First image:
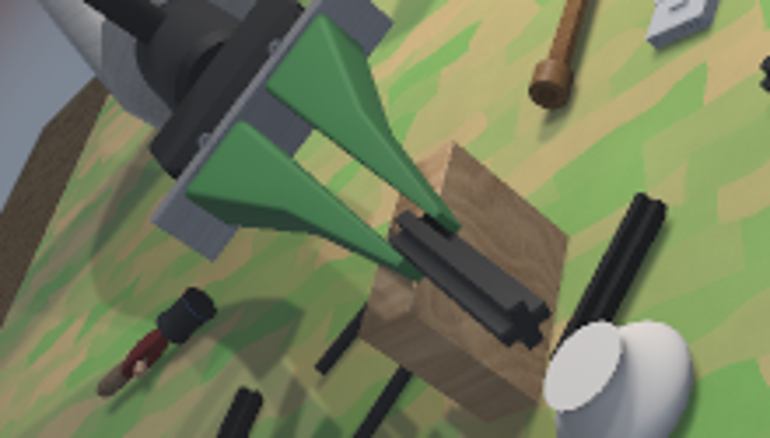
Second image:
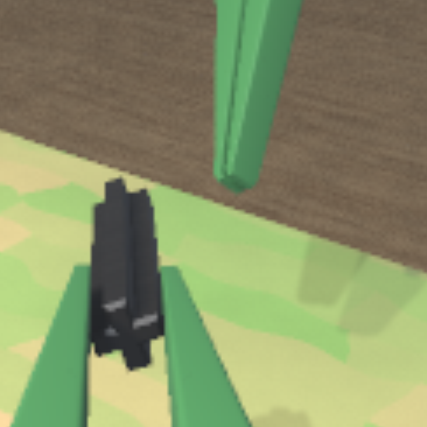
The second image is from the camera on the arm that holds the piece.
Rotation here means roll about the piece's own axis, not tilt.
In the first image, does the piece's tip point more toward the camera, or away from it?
toward

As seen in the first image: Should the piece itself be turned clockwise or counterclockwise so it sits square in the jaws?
counterclockwise

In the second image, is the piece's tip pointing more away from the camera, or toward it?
away

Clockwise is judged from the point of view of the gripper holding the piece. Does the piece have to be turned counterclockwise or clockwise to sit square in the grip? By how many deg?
20° clockwise
